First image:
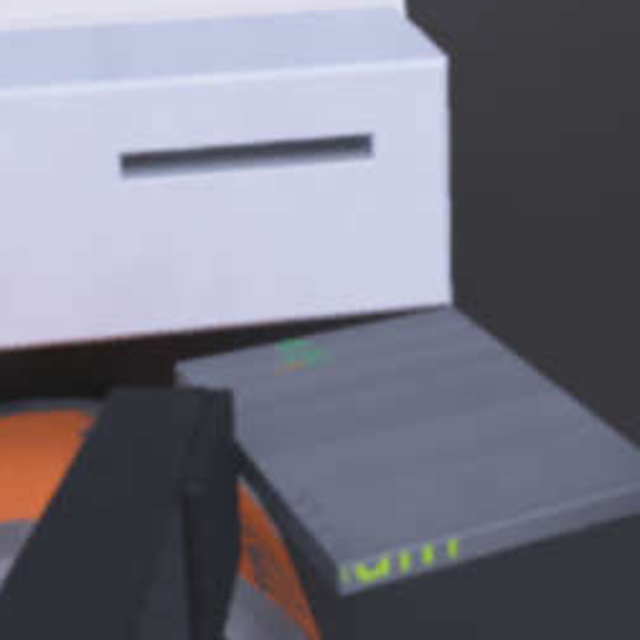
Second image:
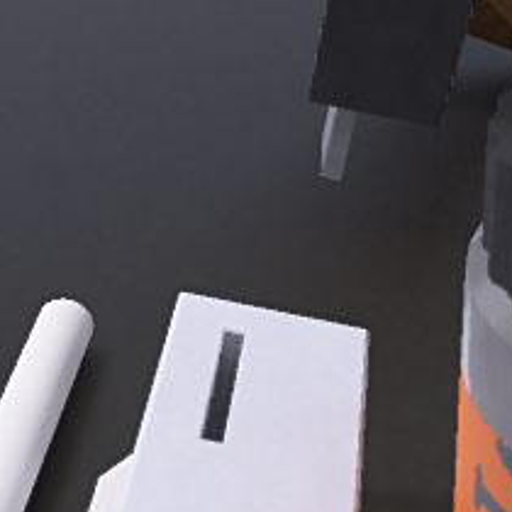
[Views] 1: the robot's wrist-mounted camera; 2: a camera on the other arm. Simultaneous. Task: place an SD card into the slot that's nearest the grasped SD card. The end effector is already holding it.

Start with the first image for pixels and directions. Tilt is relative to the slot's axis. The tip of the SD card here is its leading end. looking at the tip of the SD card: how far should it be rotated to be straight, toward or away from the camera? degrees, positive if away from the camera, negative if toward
+5°

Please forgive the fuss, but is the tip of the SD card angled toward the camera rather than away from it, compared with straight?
Yes

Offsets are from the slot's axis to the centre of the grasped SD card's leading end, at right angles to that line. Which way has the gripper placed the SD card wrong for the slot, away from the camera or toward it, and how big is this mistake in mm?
Away from the camera, 7.0 mm.

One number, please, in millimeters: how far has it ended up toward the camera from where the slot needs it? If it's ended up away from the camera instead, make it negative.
-7.0 mm

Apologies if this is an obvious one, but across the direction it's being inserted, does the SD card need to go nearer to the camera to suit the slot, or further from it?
nearer

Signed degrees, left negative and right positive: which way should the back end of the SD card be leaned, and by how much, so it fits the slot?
-13°

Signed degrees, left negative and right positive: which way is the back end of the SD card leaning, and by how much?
+13°

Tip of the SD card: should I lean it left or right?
Right.
